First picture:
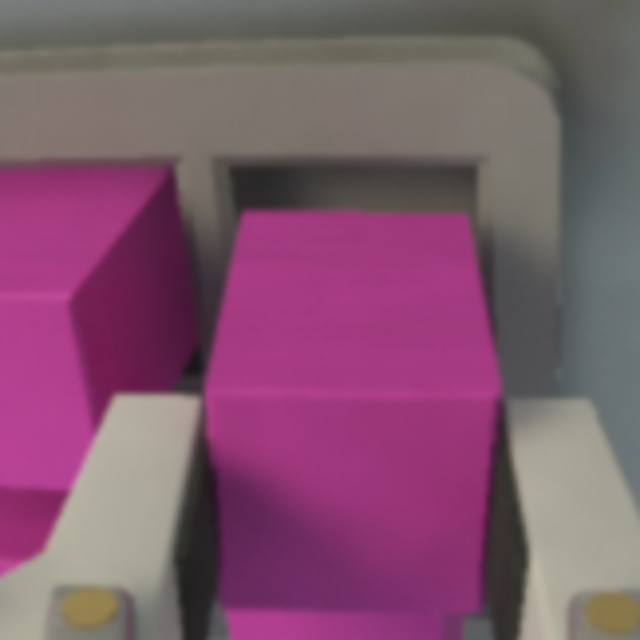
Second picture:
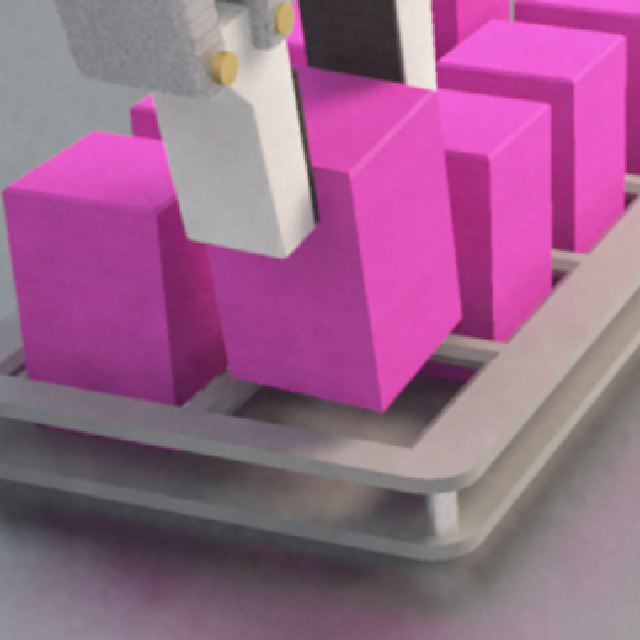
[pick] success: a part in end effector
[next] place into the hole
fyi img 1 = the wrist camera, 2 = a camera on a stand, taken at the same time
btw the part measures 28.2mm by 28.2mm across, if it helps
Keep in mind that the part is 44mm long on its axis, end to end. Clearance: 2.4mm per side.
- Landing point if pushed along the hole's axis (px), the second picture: x=350, y=381
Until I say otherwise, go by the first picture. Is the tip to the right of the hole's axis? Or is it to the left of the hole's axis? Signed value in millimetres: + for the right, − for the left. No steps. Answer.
0.7
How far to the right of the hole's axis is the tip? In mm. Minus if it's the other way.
0.7
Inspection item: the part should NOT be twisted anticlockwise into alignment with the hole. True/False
False
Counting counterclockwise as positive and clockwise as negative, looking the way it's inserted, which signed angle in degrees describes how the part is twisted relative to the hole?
-4°
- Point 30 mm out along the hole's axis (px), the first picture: x=313, y=401
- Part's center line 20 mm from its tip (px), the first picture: x=353, y=388
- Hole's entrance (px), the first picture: x=357, y=283
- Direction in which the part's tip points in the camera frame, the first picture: [0.01, -0.46, 0.89]
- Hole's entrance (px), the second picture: x=356, y=380
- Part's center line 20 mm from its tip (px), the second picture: x=333, y=248
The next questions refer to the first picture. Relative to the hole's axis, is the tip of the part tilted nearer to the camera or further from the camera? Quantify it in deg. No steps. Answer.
4° further
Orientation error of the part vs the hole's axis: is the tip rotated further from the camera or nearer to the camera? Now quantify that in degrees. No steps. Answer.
4° further
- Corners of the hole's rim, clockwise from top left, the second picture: x=220, y=407, x=310, y=325, x=485, y=355, x=406, y=441
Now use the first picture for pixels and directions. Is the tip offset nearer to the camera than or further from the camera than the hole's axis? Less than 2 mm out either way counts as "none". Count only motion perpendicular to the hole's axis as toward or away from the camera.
none
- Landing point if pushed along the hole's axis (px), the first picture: x=361, y=289
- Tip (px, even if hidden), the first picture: x=353, y=309
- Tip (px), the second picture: x=348, y=350
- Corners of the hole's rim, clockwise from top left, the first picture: x=226, y=170, x=476, y=170, x=481, y=392, x=251, y=384
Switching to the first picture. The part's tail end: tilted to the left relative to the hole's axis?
No
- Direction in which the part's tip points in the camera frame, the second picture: [0.04, 0.78, 0.63]
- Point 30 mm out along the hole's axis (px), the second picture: x=346, y=214
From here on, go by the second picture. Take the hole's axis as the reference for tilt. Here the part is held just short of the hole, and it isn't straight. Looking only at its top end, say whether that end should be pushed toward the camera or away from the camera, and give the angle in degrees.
Away from the camera, 8°
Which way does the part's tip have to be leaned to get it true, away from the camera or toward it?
Toward
